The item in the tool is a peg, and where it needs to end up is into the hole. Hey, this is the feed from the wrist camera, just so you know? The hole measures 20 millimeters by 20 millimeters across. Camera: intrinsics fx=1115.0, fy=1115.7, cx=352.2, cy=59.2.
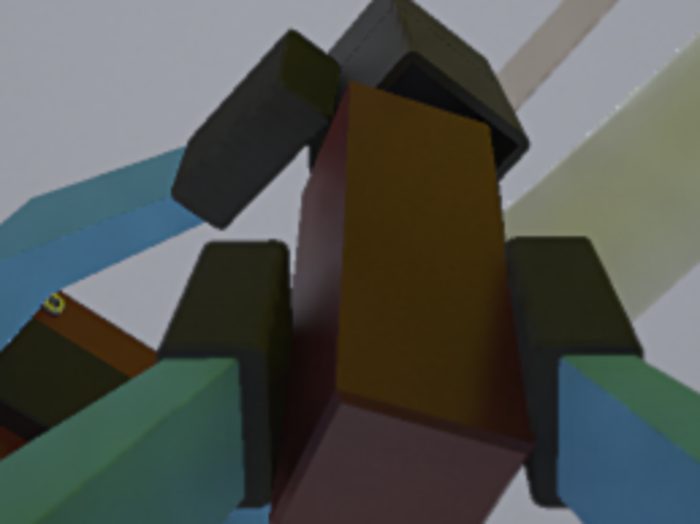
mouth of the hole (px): [419, 156]

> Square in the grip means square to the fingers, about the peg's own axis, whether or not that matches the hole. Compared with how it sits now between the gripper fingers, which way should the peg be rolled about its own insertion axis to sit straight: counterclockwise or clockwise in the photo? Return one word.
counterclockwise

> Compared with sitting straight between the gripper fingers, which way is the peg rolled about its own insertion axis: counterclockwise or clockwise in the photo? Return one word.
clockwise
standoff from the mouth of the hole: 2.3 mm
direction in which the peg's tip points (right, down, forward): [0.02, -0.50, 0.87]
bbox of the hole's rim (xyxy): [319, 62, 519, 245]
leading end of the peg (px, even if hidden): [393, 156]

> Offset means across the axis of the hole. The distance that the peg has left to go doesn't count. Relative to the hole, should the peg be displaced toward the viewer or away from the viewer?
Away from the viewer

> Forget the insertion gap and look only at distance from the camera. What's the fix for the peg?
Move it away from the camera.

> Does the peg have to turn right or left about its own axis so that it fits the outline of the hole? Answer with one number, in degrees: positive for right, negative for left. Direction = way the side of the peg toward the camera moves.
20

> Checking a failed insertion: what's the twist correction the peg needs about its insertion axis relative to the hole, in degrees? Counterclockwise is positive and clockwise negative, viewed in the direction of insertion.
-20°
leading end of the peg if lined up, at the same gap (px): [421, 163]
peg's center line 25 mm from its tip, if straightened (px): [414, 246]
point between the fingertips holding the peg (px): [397, 306]

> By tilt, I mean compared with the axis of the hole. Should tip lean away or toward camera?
away

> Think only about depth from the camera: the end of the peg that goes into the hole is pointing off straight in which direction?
Toward the camera
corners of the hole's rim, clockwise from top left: [411, 62], [519, 144], [427, 245], [319, 168]
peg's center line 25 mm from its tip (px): [395, 278]
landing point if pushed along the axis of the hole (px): [391, 149]
